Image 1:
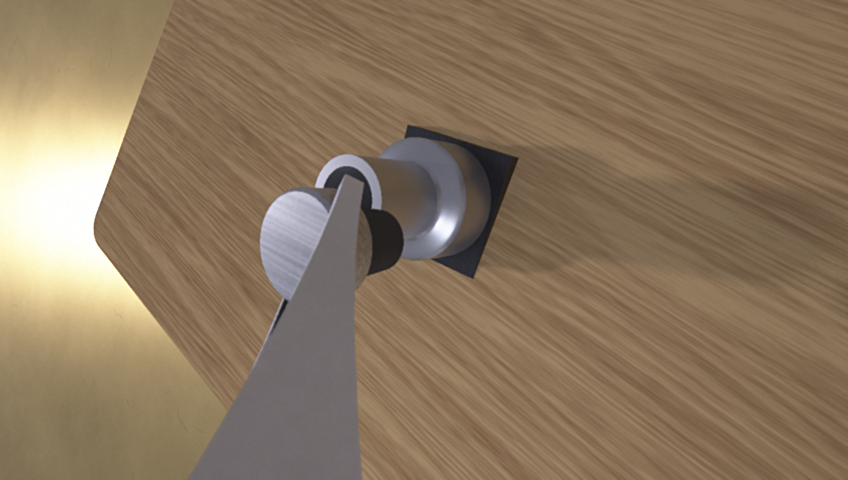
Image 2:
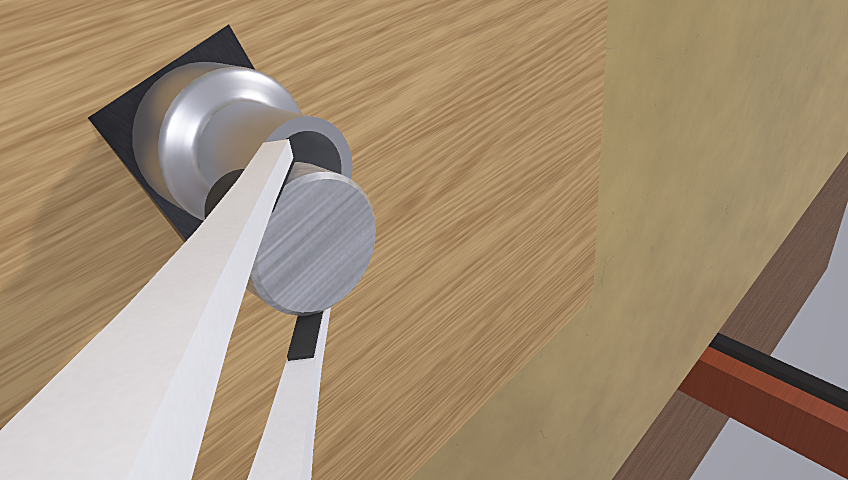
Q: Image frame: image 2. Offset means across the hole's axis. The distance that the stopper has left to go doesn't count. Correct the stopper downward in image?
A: No
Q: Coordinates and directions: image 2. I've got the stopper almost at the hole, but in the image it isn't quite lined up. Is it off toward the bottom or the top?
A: bottom
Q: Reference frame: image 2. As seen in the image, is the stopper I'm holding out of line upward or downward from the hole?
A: downward
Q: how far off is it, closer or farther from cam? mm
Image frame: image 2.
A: closer, 13 mm
